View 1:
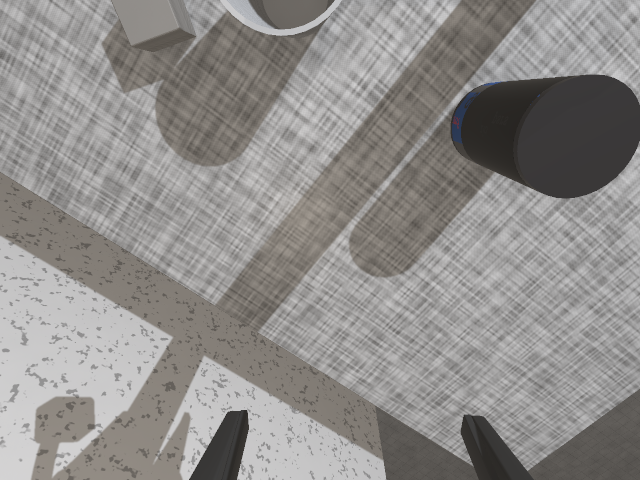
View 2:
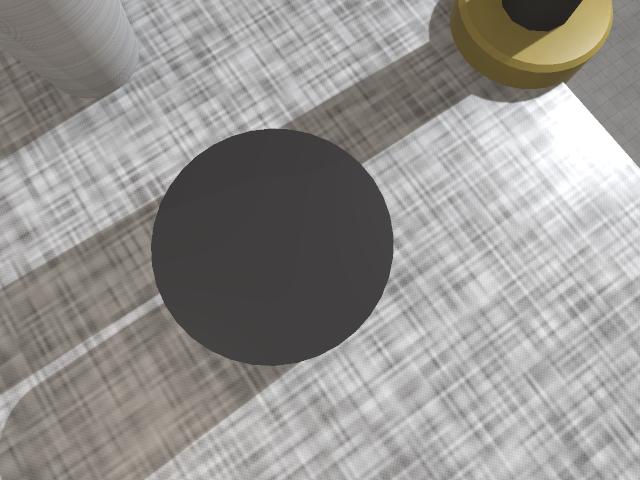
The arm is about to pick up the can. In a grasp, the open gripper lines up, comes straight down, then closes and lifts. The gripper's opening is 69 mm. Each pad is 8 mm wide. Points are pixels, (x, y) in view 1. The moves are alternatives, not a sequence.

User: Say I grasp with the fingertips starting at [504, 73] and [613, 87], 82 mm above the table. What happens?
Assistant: It slips out as the fingers close.

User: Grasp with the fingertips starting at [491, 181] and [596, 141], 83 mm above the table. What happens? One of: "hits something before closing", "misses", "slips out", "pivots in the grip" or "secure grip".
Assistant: secure grip

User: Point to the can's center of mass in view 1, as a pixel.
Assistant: [524, 130]
